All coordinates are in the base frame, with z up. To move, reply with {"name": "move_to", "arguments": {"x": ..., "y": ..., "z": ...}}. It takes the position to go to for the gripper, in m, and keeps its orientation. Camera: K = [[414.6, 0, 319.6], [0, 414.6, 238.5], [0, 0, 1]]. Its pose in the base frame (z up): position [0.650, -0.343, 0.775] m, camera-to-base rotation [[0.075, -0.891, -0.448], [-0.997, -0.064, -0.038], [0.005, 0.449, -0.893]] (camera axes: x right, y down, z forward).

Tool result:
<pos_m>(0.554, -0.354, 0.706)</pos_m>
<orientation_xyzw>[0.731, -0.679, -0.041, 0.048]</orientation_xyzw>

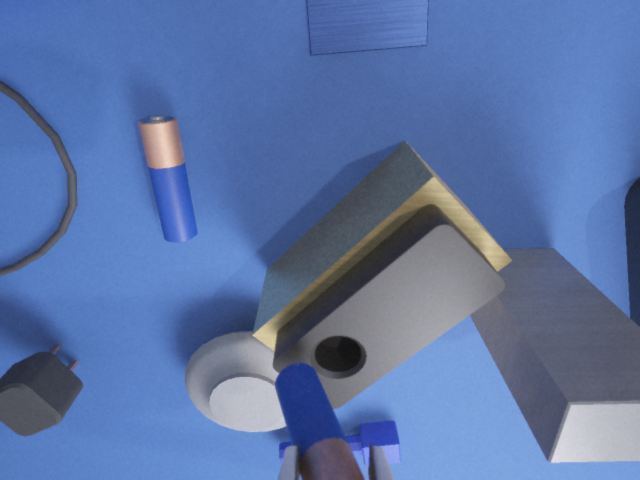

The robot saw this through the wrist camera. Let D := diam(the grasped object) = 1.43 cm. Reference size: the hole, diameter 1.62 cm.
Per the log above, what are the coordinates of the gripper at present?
(0.554, -0.354, 0.706)
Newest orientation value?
[0.731, -0.679, -0.041, 0.048]
